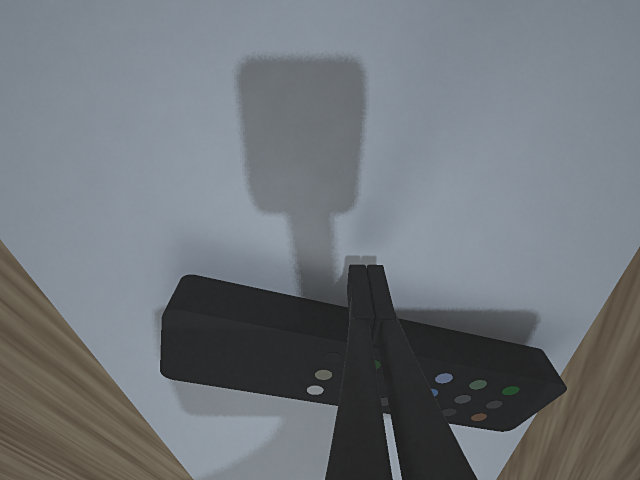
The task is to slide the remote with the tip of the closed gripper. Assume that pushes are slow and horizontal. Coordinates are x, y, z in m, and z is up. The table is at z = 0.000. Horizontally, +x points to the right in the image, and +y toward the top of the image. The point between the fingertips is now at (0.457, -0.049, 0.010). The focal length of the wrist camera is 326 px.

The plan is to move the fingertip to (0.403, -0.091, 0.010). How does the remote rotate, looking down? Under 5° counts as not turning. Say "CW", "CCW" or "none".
CCW

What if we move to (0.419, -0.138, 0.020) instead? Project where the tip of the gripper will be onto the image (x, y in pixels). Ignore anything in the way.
(272, 430)
